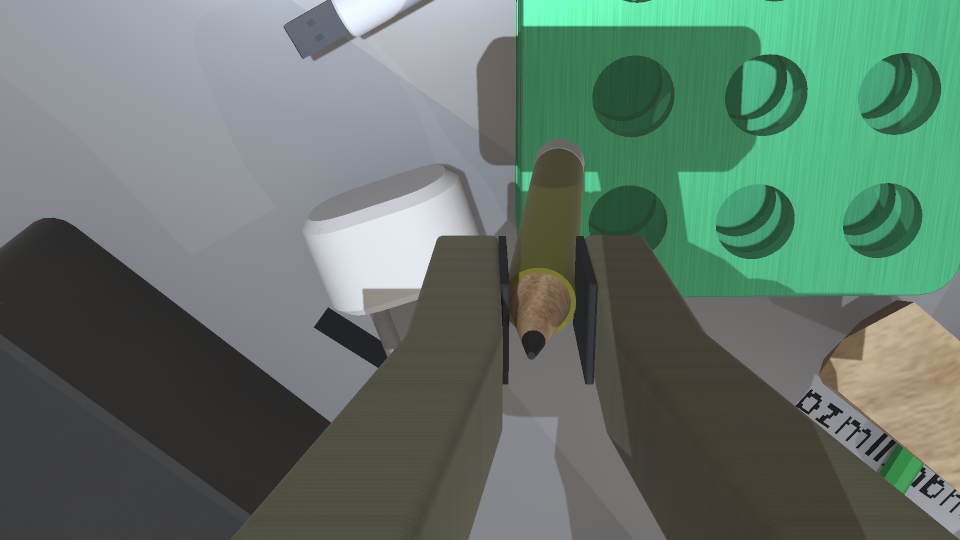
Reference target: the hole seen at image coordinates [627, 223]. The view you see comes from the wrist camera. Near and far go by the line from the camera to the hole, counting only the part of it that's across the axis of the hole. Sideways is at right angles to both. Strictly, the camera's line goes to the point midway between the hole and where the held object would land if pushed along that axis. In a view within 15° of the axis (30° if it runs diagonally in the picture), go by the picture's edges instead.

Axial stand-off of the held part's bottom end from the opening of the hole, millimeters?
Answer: 12.7 mm

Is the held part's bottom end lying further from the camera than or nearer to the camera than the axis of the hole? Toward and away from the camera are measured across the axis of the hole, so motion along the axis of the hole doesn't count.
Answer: Nearer

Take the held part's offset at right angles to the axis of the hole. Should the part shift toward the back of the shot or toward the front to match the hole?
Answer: Toward the back

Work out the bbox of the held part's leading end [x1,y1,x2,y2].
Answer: [541, 143, 578, 179]

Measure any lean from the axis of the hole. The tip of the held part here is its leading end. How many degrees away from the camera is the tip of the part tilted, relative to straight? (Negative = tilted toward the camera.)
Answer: 3°

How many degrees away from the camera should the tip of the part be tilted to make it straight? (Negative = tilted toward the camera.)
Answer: -3°

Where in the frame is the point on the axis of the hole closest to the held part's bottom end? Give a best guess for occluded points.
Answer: (636,243)

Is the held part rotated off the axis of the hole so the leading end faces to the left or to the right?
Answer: Right

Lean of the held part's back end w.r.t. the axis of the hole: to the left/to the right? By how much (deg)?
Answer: Left, 6 deg

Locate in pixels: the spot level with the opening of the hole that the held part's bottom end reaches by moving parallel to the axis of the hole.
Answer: (555,145)

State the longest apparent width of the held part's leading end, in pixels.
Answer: 38 px

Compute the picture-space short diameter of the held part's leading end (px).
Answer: 37 px

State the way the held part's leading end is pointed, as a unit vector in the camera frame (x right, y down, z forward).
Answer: [0.11, -0.34, 0.93]

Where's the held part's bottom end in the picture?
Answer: (560,161)

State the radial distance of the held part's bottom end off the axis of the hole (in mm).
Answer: 22.5 mm
